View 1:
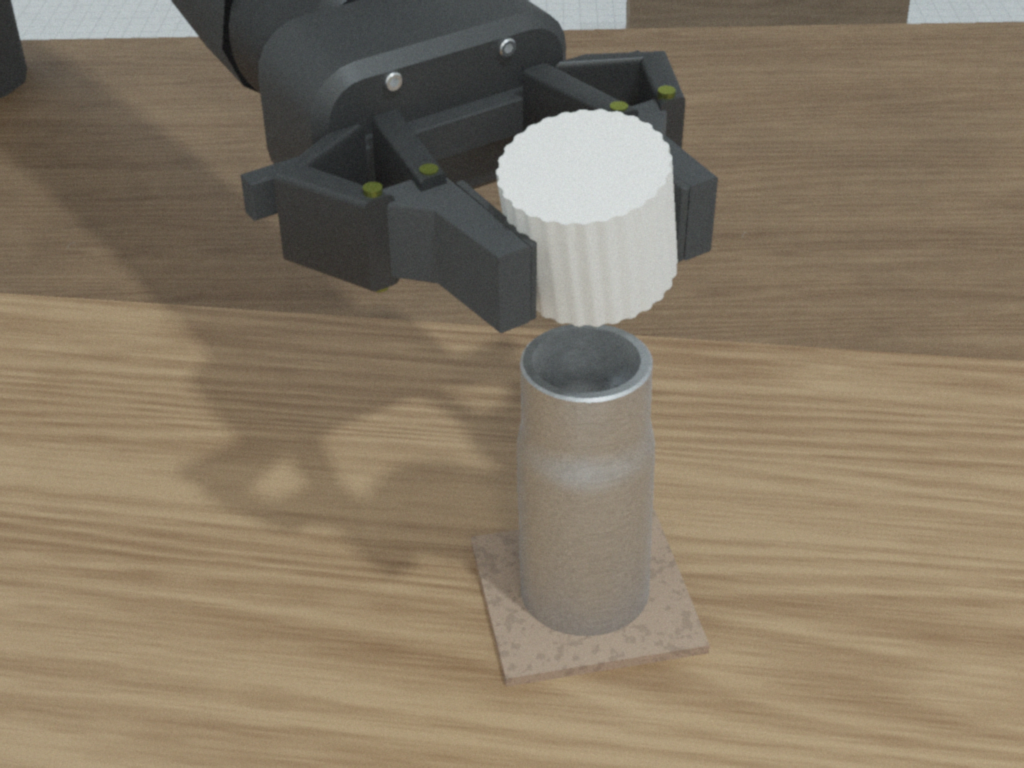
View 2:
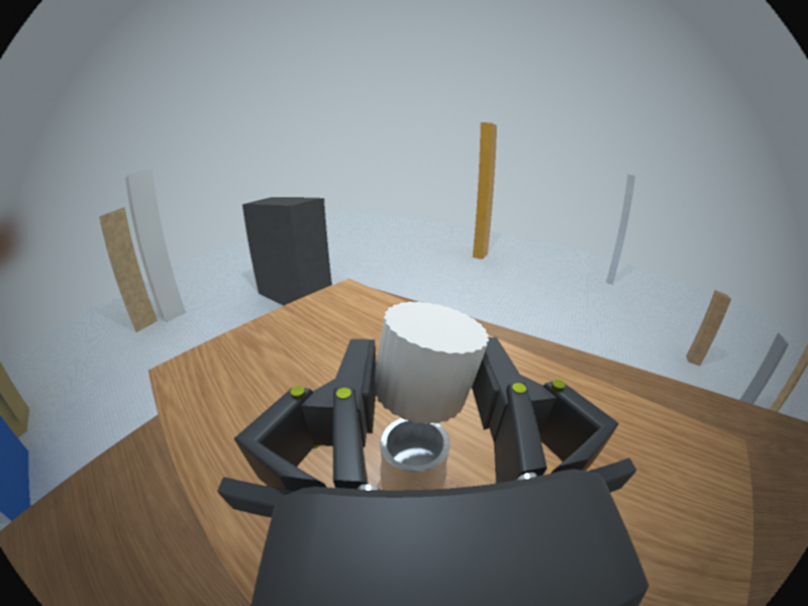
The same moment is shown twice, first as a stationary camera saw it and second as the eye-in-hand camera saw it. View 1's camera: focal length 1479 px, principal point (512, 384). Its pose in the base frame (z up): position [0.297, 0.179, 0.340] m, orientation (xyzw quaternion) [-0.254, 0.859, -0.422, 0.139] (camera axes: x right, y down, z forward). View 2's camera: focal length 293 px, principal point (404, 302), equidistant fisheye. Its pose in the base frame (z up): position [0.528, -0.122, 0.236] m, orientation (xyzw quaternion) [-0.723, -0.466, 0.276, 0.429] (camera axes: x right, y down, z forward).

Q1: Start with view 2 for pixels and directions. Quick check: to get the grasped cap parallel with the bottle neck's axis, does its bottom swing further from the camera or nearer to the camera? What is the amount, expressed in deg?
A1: 7 deg further

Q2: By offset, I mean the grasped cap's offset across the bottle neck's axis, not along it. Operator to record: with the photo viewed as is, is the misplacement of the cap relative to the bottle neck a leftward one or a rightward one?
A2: Rightward

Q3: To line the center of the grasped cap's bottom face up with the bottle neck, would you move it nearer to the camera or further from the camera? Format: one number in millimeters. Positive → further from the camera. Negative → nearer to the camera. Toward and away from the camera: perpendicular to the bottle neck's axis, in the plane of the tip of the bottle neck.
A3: -5.0

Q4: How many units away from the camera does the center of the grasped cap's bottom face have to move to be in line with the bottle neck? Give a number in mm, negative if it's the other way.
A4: -5.0

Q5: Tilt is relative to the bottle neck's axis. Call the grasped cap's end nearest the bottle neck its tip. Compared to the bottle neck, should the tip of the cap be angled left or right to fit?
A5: Right.

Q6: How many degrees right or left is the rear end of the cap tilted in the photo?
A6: 10° right.
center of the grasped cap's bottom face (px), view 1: (594, 267)
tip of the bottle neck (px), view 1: (586, 359)
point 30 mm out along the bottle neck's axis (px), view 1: (586, 260)
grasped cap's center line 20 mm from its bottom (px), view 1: (587, 204)
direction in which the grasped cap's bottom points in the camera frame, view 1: [0.12, 0.66, 0.74]
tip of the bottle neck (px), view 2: (415, 441)
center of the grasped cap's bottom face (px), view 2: (419, 390)
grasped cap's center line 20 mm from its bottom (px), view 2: (430, 351)
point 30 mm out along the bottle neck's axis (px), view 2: (417, 401)
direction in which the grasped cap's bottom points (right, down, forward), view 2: [-0.18, 0.91, 0.37]
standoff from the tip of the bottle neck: 31.1 mm
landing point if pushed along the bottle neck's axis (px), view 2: (417, 433)
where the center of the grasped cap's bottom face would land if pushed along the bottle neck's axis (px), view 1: (593, 370)

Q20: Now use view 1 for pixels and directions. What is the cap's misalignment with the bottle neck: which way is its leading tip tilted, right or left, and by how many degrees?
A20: Right, 5 degrees

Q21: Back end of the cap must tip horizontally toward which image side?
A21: Right

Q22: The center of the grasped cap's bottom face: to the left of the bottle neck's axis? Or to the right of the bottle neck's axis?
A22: right

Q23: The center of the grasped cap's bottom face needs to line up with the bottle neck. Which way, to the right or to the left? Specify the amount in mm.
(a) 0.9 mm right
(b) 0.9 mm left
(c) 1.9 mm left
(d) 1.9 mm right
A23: c
